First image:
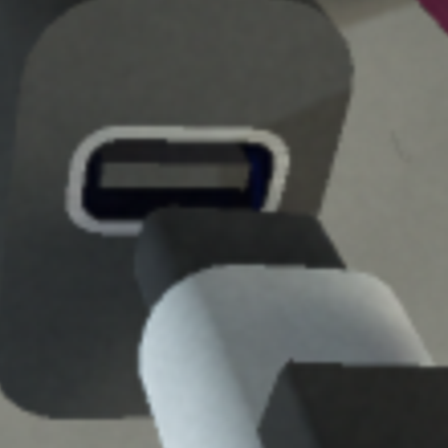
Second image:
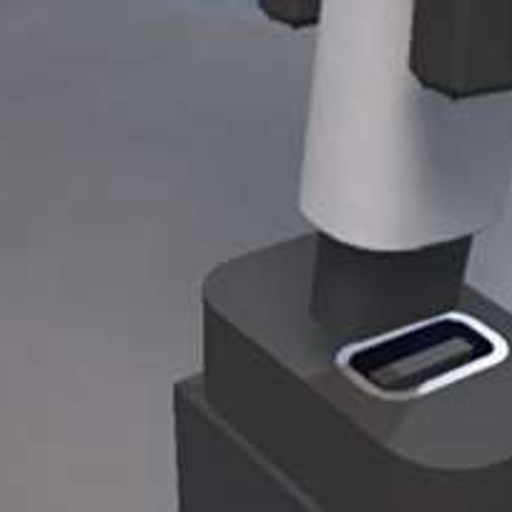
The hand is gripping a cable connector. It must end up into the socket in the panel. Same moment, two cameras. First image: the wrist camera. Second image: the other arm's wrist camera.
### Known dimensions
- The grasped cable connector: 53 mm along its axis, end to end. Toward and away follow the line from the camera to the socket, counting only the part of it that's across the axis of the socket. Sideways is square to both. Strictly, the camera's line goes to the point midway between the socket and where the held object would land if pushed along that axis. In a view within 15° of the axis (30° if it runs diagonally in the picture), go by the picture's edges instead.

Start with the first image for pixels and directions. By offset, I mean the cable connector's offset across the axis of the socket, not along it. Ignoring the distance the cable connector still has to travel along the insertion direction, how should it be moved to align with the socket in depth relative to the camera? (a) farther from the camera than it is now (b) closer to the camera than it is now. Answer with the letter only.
b
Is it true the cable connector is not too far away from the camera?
No
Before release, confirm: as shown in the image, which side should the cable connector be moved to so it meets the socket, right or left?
Left
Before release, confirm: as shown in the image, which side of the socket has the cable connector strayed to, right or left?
Right
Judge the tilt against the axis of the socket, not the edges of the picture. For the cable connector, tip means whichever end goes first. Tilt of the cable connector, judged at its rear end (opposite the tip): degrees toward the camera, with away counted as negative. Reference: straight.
4°
